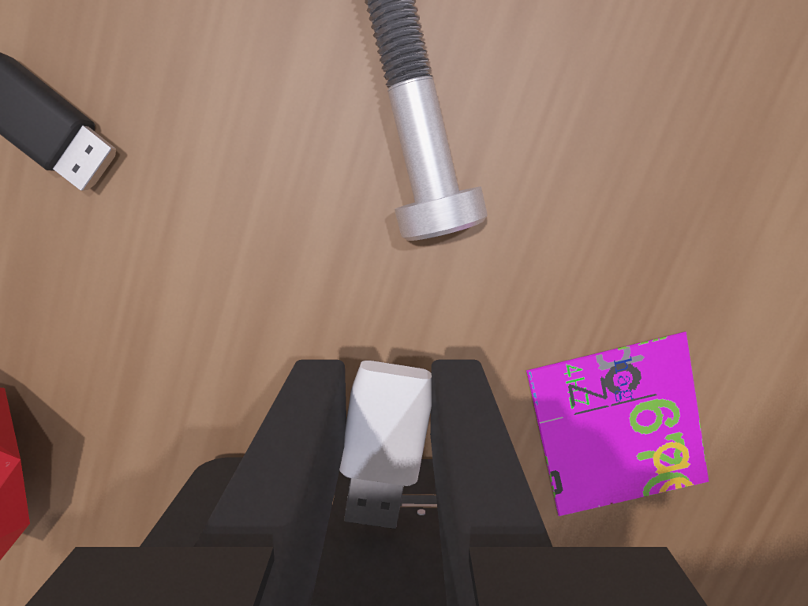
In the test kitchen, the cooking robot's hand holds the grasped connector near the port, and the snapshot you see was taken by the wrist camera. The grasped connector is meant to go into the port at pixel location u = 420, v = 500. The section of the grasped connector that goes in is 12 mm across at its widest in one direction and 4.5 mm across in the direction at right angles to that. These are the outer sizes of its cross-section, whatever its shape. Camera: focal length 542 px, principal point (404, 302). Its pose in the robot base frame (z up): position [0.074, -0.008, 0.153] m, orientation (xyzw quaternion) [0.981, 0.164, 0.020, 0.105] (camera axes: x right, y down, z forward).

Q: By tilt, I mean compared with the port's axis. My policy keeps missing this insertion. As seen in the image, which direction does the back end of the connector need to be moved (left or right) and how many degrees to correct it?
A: Left, 8.5 degrees

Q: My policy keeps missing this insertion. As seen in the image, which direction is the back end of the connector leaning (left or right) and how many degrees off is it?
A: Right, 8.5 degrees

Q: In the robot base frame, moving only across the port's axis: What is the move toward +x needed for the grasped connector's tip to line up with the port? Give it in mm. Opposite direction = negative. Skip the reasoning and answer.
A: 12

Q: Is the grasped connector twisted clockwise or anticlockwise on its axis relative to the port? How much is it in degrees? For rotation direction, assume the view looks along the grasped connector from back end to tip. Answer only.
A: 0.1° clockwise

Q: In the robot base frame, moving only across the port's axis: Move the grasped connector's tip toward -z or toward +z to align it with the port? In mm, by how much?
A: 14 mm -z

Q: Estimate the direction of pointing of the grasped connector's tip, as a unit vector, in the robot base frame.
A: [0.17, -0.99, -0.03]

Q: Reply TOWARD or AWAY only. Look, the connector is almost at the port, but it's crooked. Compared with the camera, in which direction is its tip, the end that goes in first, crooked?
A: AWAY

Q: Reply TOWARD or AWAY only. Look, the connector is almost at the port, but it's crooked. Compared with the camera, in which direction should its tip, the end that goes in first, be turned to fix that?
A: TOWARD

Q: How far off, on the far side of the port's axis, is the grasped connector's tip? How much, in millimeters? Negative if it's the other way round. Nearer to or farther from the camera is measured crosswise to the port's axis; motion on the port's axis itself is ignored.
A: -14

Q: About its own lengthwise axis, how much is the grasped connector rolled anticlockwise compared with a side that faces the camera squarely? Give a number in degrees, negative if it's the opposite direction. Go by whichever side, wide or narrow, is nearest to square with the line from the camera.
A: 2.7

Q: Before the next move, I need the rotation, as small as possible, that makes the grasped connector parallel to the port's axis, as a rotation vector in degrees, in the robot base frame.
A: [-2, 0, 8]

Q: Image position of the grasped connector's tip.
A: (370, 519)

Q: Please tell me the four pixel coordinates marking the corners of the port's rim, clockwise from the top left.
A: (396, 495), (444, 495), (445, 506), (396, 506)

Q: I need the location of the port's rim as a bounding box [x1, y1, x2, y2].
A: [396, 495, 445, 506]

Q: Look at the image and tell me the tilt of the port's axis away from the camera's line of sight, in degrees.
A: 57.7

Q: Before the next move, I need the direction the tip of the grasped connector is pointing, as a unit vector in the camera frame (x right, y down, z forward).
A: [-0.16, 0.96, 0.24]

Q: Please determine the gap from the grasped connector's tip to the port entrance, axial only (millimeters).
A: 4

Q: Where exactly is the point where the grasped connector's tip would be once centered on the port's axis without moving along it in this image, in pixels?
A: (421, 486)

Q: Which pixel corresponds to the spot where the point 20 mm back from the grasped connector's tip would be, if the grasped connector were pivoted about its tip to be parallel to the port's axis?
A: (370, 439)
